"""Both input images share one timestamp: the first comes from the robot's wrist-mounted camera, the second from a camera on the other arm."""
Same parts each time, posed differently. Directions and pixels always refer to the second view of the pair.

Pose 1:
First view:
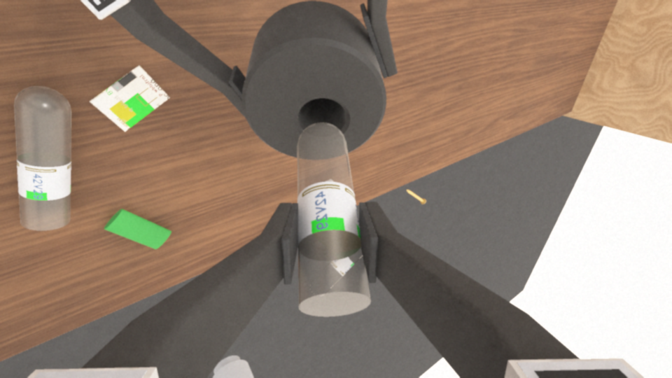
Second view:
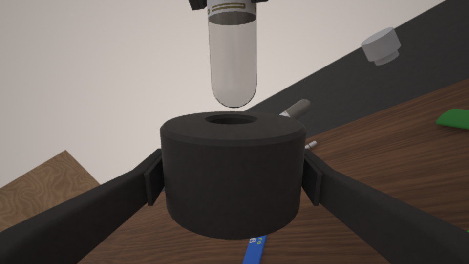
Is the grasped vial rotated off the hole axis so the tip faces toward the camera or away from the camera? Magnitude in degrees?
1 degree toward
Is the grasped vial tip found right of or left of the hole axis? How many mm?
1.7 mm right
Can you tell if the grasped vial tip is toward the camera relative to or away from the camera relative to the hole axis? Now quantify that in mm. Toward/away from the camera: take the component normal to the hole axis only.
1.5 mm away
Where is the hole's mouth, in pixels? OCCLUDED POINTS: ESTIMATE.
[231, 118]
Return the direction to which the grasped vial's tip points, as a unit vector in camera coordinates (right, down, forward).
[0.03, 0.97, 0.24]

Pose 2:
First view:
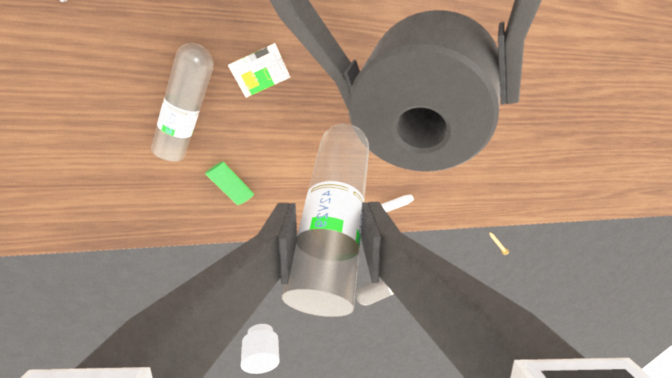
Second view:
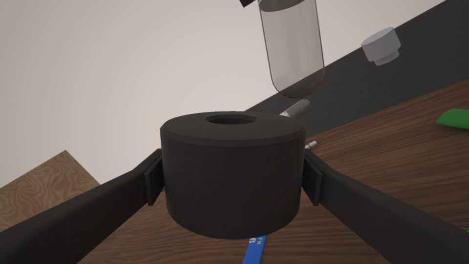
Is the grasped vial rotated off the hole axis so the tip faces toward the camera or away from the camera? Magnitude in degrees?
4 degrees toward
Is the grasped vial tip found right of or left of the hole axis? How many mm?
34.0 mm right
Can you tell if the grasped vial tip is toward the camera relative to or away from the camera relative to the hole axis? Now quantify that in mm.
7.3 mm toward
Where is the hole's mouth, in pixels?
[231, 118]
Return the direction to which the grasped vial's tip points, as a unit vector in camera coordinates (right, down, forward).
[0.20, 0.97, 0.15]

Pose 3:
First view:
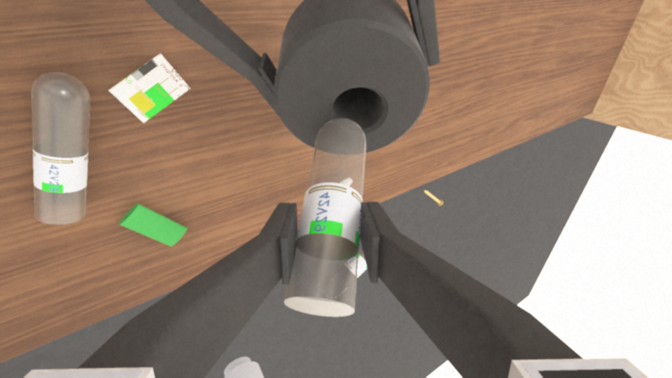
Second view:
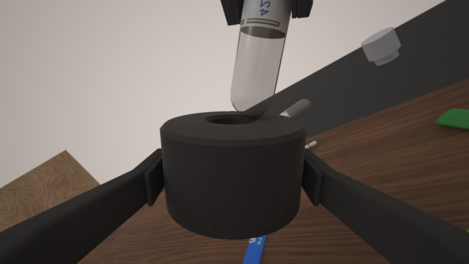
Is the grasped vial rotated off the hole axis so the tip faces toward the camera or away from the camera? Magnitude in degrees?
1 degree toward
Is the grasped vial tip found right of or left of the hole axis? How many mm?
9.3 mm right
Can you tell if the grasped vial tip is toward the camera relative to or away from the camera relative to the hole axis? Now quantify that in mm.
4.9 mm away
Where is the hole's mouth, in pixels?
[231, 118]
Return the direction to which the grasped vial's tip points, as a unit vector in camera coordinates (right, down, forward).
[-0.15, 0.96, 0.24]

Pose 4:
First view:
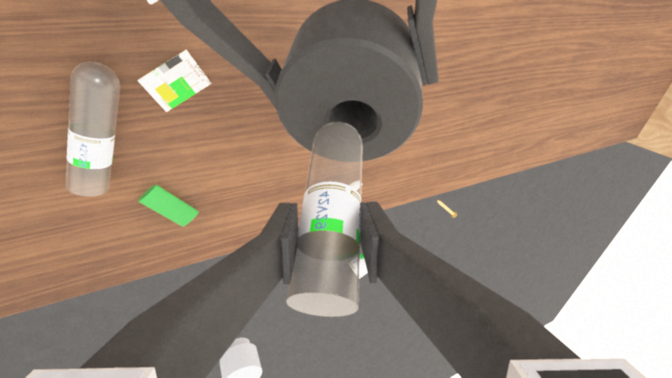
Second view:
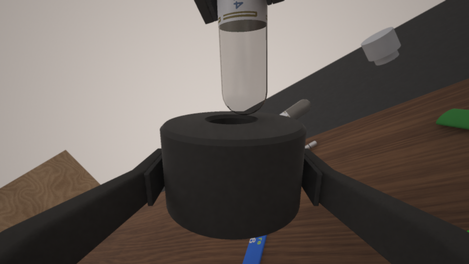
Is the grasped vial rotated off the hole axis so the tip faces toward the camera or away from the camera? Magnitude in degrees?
1 degree toward
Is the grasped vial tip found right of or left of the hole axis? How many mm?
7.3 mm right
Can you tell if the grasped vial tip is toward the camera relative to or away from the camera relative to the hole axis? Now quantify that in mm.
0.6 mm away
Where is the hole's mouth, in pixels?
[231, 118]
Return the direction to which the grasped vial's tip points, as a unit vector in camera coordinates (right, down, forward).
[0.04, 0.97, 0.23]

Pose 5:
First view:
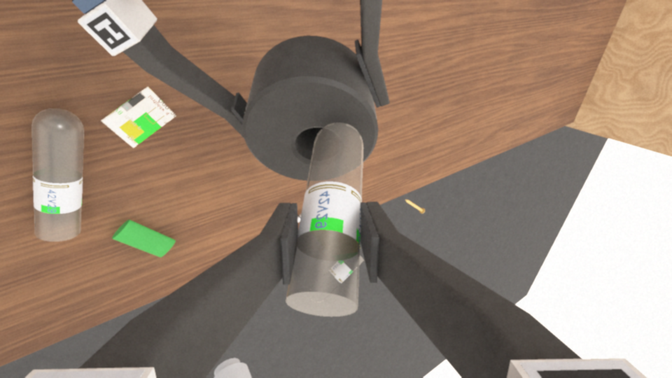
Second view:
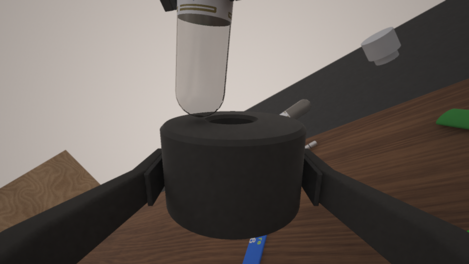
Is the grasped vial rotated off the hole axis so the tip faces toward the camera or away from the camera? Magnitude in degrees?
3 degrees away
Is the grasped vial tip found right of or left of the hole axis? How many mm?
16.9 mm left
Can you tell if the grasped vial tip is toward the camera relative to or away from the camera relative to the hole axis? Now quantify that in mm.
6.1 mm toward
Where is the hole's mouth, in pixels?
[231, 118]
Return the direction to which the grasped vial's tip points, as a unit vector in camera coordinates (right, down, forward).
[-0.10, 0.95, 0.29]

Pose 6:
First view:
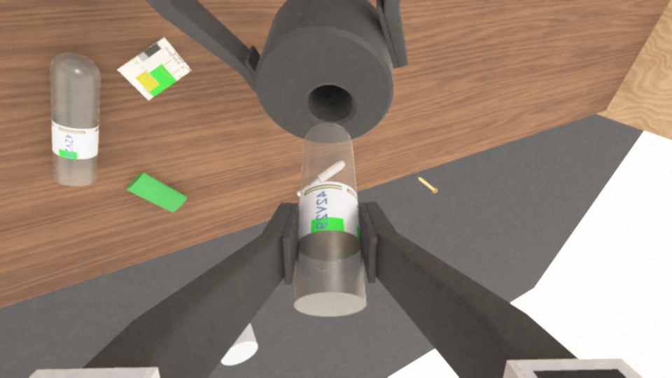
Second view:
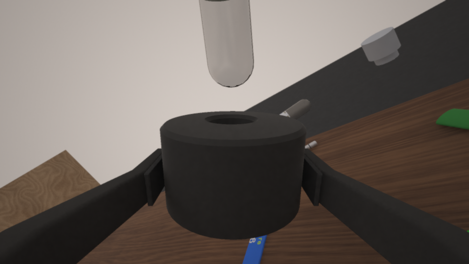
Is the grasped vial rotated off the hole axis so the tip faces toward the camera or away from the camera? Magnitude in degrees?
2 degrees away
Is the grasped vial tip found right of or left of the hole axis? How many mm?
0.8 mm right
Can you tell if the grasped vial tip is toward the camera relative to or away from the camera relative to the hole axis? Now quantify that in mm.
1.8 mm away
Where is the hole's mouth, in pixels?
[231, 118]
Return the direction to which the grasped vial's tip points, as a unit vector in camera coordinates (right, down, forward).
[0.11, 0.95, 0.28]
